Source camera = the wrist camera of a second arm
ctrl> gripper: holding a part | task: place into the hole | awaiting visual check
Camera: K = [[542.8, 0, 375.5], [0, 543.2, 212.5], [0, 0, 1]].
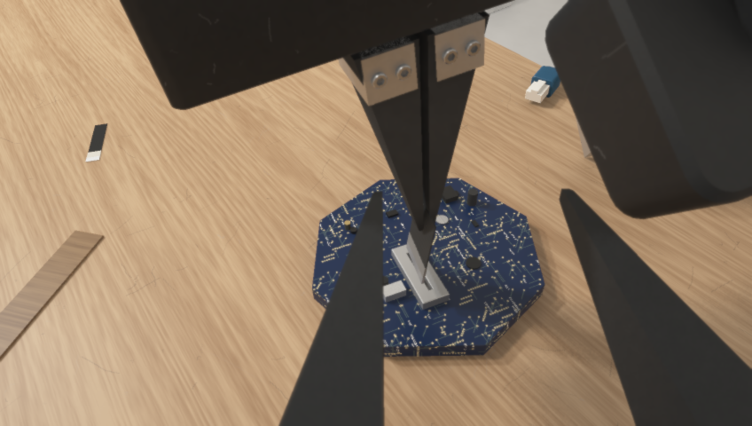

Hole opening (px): (419, 270)
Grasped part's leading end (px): (414, 264)
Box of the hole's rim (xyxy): [406, 251, 432, 290]
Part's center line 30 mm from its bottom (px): (424, 216)
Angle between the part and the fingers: 14.8 degrees
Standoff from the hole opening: 8.4 mm
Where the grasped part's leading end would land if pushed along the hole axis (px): (414, 276)
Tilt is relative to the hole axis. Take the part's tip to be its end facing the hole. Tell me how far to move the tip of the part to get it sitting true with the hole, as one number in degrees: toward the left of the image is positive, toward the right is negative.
-7.5°
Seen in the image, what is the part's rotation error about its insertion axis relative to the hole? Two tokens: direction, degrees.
clockwise 8.0
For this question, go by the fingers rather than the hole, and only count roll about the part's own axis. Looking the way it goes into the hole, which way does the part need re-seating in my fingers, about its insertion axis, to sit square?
Counterclockwise
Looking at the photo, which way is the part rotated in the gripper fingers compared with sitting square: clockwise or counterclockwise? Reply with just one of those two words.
clockwise
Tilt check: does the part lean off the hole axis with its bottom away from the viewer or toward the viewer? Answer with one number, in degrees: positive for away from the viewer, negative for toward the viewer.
-4.6
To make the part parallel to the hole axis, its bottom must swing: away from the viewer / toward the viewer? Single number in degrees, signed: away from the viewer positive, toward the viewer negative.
4.6
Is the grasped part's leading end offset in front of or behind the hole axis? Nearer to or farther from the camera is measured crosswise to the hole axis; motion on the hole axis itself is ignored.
In front
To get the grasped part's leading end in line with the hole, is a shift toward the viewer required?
No
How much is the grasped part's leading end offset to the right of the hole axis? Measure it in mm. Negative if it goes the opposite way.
-2.4
